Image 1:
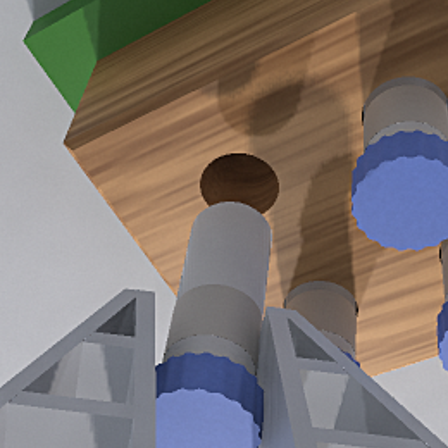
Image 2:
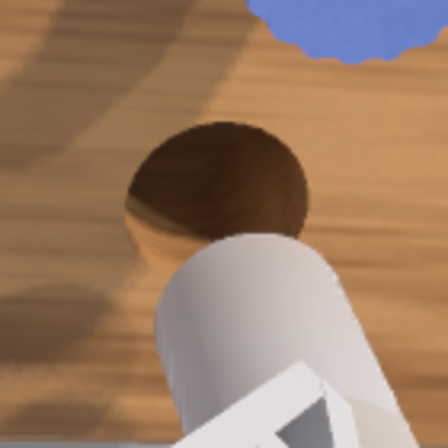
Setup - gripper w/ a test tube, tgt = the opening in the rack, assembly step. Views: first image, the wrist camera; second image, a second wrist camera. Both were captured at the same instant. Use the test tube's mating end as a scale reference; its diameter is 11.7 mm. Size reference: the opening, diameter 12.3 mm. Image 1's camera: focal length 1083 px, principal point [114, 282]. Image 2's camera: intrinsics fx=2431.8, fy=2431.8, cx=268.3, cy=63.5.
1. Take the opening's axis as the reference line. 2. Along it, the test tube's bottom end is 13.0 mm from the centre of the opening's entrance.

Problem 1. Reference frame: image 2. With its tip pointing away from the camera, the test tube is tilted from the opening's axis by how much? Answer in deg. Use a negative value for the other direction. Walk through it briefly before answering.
If it were straight, the test tube would be seen about 31° from end-on
It's seen about 31° from end-on
Its tail end leans 31 - 31 = 0°
Answer: 0

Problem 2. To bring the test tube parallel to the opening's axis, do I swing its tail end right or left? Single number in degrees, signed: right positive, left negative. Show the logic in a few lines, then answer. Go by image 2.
Tip at [246, 311]
10 mm back along its center line: [280, 396]
If it were straight, that would be at [280, 396]
The difference has a component of 0.0 px right
At about 17.57 px/mm, that's 0.0 / 17.57 = 0.0 mm
Its tail end leans asin(0.0 / 10) = 0° that way
Answer: 0

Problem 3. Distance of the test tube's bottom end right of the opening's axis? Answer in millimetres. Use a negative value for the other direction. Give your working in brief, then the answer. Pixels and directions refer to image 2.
Tip at [246, 311], opening at [217, 207]
Gap along the axis ≈ 13.0 mm
Pushed straight in, it lands at [208, 214]
Its miss has a component of 11.1 px left
Scale that way ≈ 15.3 px/mm
Offset = 11.1 / 15.3 = 0.7 mm
Answer: -0.7
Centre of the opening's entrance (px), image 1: [239, 186]
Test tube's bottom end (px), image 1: [232, 231]
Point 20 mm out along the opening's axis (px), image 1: [226, 265]
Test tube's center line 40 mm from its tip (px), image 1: [198, 431]
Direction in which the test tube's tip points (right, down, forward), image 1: [0.18, -0.62, 0.76]
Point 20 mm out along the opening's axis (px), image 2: [279, 361]
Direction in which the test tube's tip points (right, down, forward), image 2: [-0.20, -0.40, 0.90]
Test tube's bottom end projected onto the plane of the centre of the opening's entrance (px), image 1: [240, 182]

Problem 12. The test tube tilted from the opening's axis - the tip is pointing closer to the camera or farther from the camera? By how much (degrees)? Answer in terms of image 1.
0 degrees

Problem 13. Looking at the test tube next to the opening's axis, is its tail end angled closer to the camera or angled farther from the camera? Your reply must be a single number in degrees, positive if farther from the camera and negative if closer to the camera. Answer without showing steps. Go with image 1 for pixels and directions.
0
